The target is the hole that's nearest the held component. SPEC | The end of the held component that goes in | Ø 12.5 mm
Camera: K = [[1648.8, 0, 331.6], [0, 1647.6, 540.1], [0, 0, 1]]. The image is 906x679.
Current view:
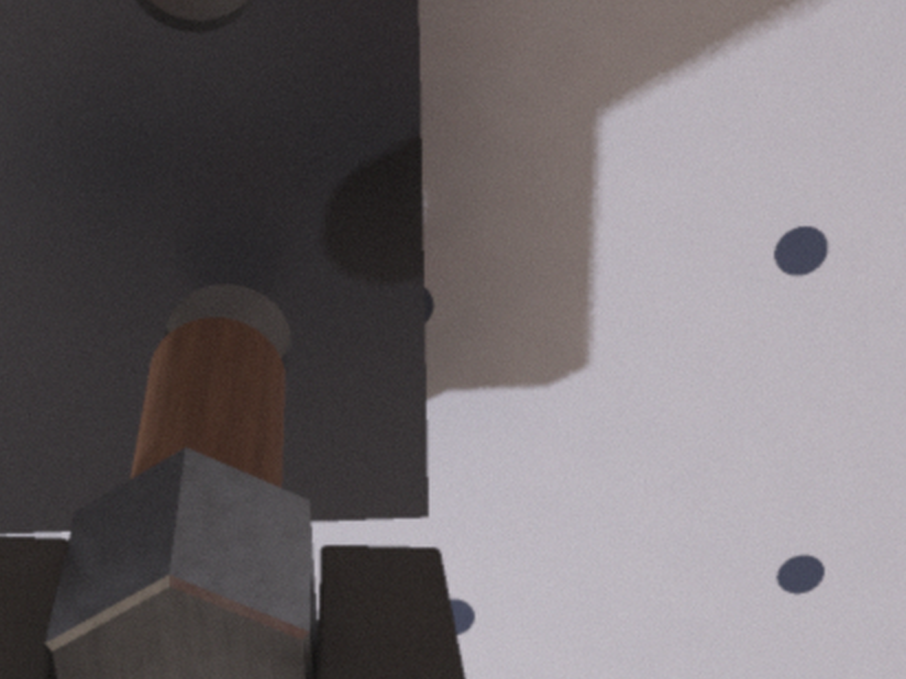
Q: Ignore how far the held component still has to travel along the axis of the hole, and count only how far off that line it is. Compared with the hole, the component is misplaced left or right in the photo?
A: Left
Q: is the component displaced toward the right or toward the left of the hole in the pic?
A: toward the left
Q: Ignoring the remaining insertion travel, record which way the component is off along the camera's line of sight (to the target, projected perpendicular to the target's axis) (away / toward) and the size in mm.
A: Toward, 3.0 mm
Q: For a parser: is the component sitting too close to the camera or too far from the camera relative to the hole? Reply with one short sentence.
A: It is too close to the camera.
